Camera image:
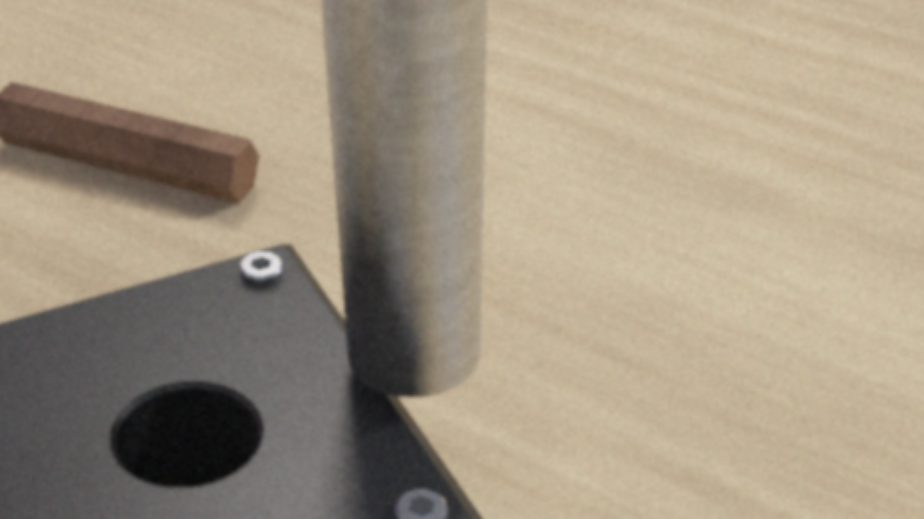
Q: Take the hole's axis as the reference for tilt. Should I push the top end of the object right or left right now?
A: Right
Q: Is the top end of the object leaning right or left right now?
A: Left
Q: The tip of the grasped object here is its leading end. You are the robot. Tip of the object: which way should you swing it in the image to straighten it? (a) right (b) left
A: b
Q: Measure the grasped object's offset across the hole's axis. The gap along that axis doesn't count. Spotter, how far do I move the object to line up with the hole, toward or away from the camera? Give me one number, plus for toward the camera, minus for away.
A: +7.4 mm
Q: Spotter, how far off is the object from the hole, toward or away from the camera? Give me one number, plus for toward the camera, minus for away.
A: -7.4 mm
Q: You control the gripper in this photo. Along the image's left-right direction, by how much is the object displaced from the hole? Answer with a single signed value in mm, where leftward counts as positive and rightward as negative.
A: -21.3 mm
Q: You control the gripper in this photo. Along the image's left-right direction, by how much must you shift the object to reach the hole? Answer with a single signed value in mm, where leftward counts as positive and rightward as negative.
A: +21.3 mm
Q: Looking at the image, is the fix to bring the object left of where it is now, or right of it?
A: The fix is to bring it left.
